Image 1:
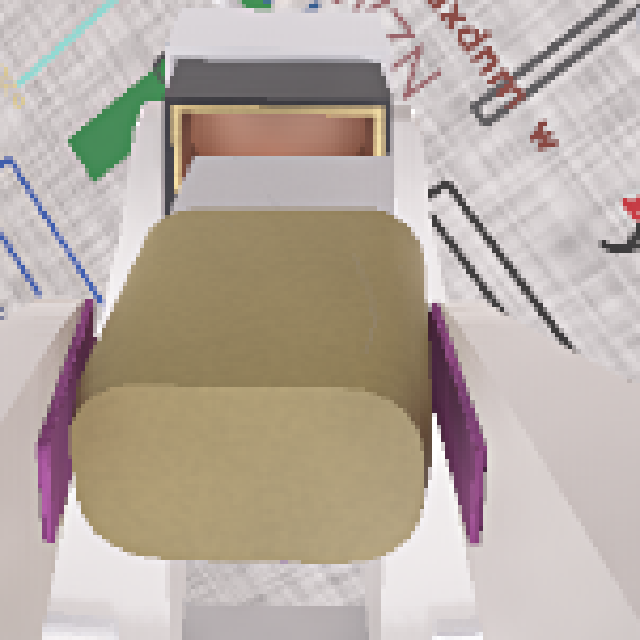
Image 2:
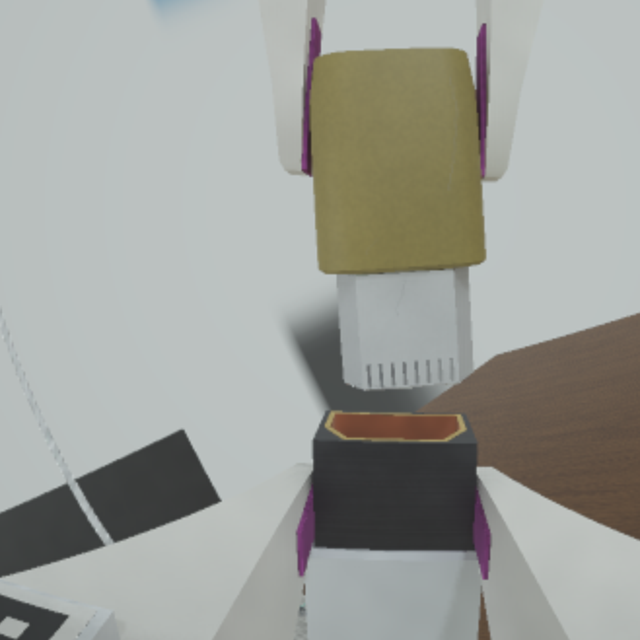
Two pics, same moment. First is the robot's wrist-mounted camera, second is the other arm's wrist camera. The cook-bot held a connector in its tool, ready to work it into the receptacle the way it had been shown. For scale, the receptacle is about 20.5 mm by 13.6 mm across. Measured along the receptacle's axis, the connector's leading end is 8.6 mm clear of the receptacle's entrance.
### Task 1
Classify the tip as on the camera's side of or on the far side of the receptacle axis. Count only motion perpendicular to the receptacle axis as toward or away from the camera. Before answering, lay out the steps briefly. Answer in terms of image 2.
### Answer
Image 2: tip at (408, 376), receptacle at (395, 426)
Image 1: tip at (296, 214), receptacle at (277, 174)
Let g be the gap along the axis, d the offset away from image 2's camera, and s the offset to the right in image 2
s ≈ 1.9 mm
In image 2 it looks 7.8 mm out along the axis: 0.96 g + 0.29 d = 7.8
In image 1 it looks 4.1 mm out along the axis: 0.3 g - 0.95 d + 0.02 s = 4.1
Solving: g = 8.6 mm, d = -1.6 mm
So: Camera's side

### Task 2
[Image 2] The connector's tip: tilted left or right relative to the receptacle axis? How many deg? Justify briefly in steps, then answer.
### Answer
Tip at (408, 376)
30 mm back along its center line: (396, 181)
If it were straight, that would be at (413, 182)
The difference has a component of 16.1 px left
At about 6.57 px/mm, that's 16.1 / 6.57 = 2.5 mm
Its rear end leans asin(2.5 / 30) = 5° that way, so its tip points right
So: Right, 5°

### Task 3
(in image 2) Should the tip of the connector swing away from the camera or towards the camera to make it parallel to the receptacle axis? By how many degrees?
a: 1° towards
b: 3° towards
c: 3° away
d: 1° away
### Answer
b
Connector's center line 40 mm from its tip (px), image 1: (257, 415)
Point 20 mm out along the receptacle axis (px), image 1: (277, 238)
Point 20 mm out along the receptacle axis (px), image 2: (397, 302)
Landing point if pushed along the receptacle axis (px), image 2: (407, 429)
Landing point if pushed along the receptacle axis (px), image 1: (295, 188)
